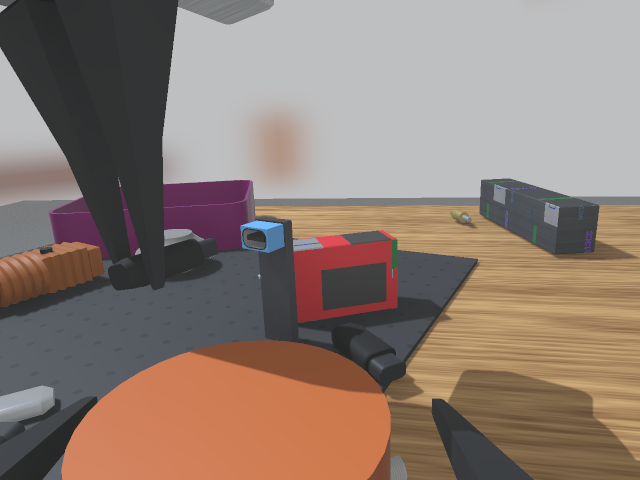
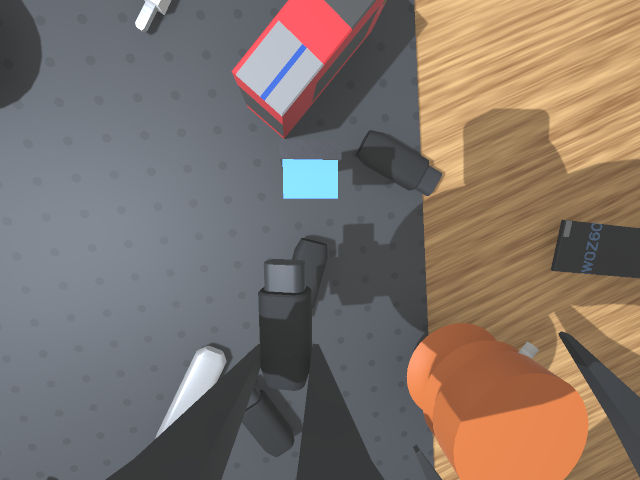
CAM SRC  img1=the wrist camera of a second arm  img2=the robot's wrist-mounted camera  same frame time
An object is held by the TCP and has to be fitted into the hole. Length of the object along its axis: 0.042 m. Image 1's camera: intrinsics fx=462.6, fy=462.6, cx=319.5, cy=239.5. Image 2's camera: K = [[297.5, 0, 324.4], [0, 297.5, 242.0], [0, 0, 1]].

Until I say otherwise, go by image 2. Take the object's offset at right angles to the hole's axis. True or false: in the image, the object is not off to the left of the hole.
False

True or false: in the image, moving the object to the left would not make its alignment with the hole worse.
False

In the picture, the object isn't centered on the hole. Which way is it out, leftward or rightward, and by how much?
Leftward, 8.1 mm
